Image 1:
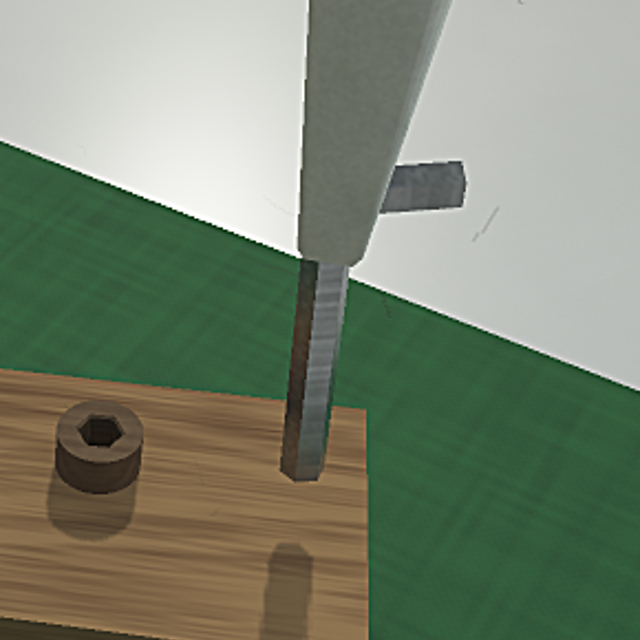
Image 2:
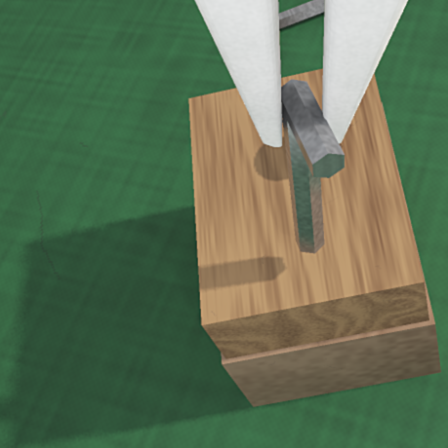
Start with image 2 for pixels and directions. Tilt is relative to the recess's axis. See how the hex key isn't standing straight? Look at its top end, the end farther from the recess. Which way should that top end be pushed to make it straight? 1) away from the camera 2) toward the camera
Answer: 2
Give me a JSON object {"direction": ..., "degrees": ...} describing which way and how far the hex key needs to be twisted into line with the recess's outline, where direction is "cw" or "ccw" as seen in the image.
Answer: {"direction": "cw", "degrees": 13}
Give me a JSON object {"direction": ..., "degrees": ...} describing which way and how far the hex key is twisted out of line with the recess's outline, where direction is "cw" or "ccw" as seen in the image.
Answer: {"direction": "ccw", "degrees": 13}
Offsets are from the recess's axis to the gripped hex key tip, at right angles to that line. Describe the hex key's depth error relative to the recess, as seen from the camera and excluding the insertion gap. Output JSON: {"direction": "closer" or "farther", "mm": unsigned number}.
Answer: {"direction": "closer", "mm": 26.0}
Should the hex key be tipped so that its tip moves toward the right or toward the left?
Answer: Its tip should move toward the right.
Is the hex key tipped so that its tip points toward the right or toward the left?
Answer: Its tip points toward the left.
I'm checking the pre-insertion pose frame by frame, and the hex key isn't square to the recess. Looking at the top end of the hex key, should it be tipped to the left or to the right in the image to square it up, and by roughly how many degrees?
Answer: To the left, about 8°
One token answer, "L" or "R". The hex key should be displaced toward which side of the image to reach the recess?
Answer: R
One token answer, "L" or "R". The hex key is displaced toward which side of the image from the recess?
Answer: L
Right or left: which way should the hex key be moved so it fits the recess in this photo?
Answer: right
